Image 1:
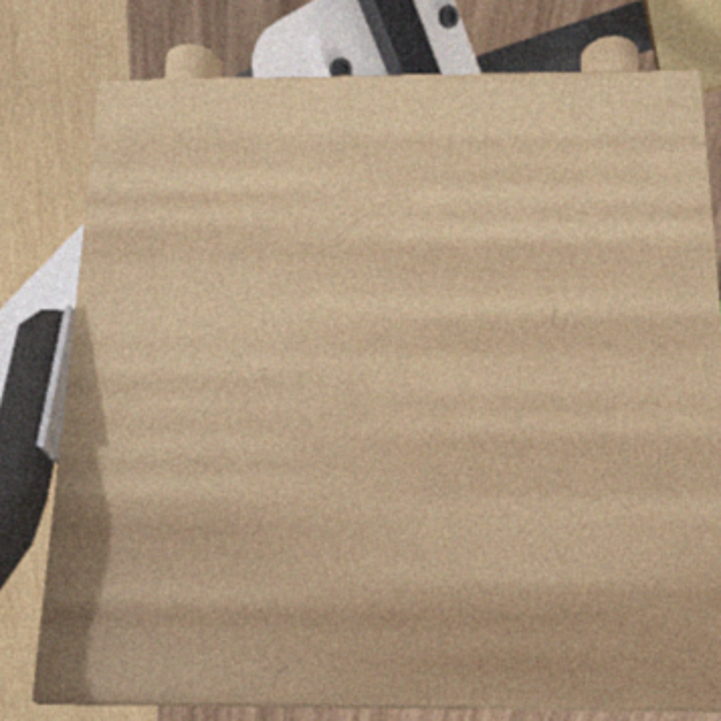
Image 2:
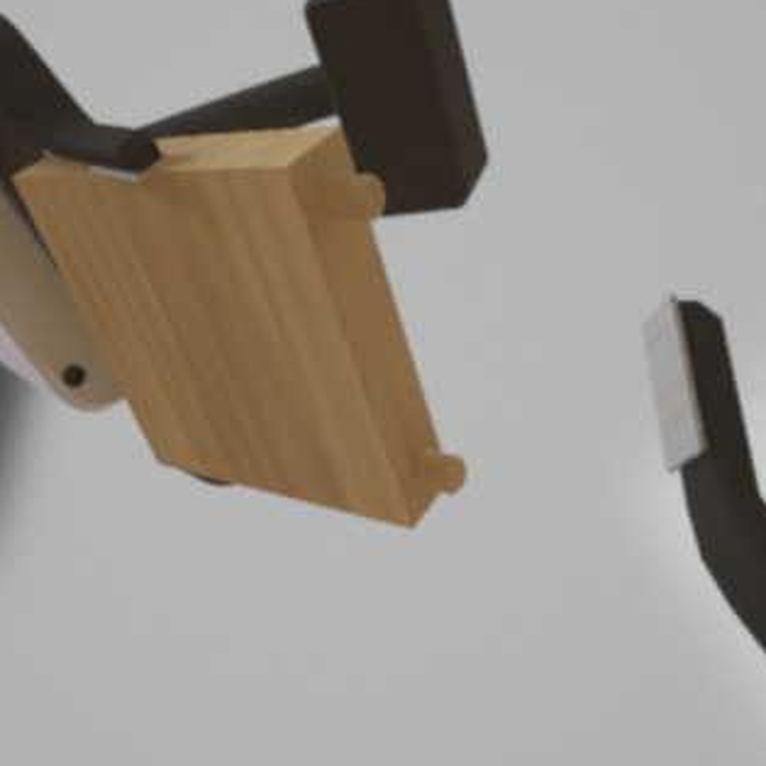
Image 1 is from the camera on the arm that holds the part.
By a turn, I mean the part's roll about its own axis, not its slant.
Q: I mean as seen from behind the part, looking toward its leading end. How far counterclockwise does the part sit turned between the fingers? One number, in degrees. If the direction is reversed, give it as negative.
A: +9
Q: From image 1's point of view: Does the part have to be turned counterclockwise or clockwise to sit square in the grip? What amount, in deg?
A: Clockwise, 9 degrees
